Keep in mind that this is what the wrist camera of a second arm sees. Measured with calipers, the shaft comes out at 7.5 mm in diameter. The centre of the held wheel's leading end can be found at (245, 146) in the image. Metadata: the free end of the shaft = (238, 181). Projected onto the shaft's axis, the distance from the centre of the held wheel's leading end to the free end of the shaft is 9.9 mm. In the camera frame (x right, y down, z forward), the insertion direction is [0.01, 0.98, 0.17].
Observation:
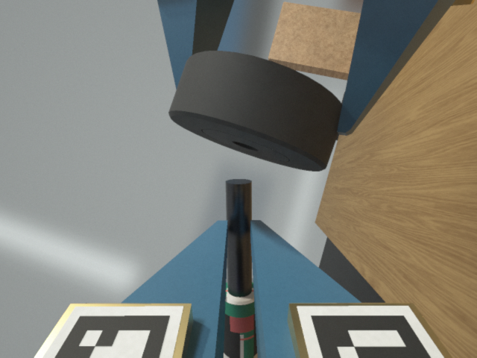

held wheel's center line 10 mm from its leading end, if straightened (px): (245, 108)
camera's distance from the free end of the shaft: 7.4 cm

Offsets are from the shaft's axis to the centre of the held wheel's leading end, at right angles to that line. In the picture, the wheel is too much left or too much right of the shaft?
Too much right

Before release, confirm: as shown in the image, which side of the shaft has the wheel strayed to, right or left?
Right
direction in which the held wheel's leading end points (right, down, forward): [-0.33, 0.94, -0.01]

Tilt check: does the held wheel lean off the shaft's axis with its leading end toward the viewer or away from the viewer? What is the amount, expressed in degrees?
11 degrees toward

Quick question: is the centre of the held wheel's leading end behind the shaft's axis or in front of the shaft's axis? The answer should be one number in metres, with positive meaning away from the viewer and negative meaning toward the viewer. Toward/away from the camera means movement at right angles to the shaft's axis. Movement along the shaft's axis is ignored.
-0.0002
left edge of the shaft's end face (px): (225, 181)

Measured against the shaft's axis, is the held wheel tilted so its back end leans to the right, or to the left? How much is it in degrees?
20 degrees right
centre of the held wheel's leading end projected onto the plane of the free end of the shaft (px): (245, 181)
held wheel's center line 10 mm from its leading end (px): (257, 112)
